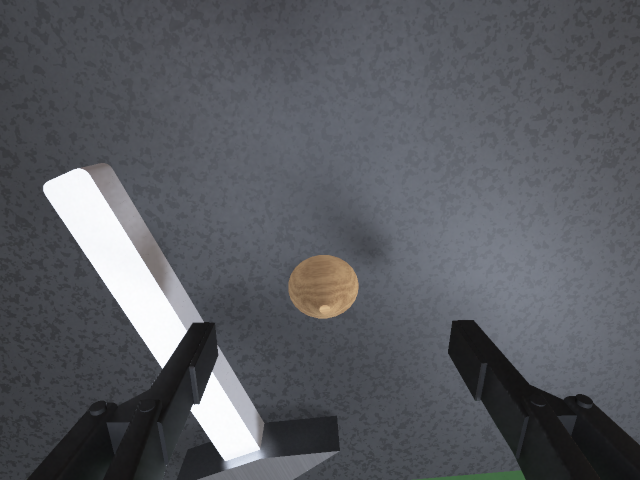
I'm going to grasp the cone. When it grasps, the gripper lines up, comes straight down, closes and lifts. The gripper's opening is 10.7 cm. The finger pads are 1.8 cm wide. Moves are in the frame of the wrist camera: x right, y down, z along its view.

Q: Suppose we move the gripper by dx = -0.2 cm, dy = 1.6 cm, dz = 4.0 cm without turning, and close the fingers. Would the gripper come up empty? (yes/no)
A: yes

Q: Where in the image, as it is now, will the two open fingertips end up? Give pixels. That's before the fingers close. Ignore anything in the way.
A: (234, 347) and (421, 345)

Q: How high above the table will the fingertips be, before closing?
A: 1.8 cm

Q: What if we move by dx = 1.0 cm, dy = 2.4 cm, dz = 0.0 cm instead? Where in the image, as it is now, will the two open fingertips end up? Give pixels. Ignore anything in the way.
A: (238, 390) and (470, 387)

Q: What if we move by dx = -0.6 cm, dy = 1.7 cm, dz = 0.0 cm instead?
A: (202, 375) and (435, 372)

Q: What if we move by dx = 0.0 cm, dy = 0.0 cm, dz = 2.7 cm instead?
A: (231, 325) and (431, 323)
